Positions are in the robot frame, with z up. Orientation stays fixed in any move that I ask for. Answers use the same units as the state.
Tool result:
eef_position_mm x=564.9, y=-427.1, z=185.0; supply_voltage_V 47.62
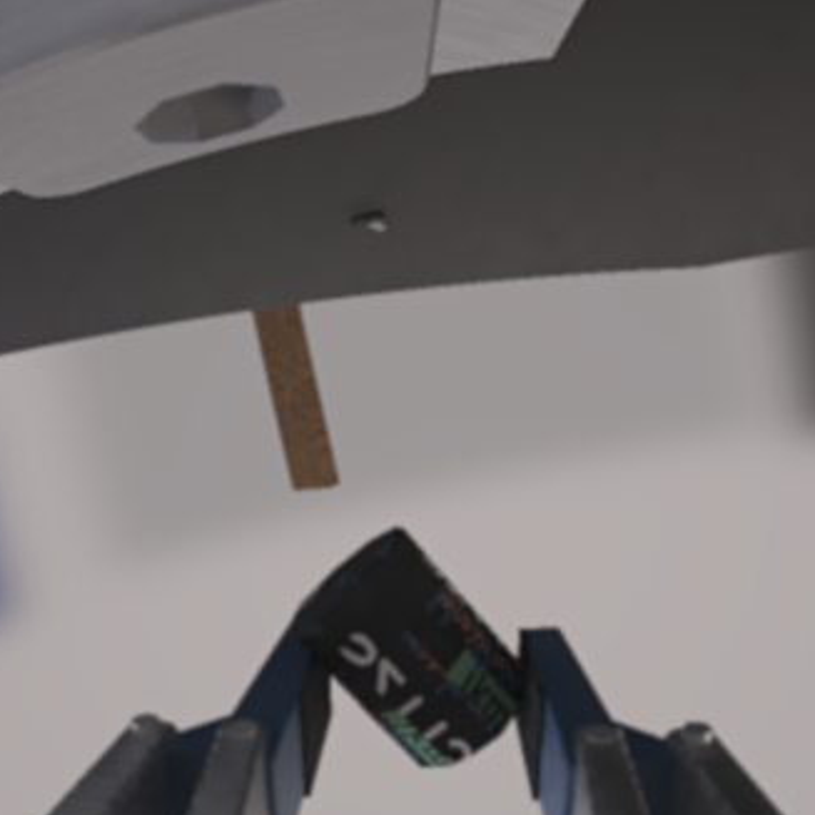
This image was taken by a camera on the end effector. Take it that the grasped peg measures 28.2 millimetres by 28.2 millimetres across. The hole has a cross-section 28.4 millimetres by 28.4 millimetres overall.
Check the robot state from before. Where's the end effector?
x=564.9, y=-427.1, z=185.0
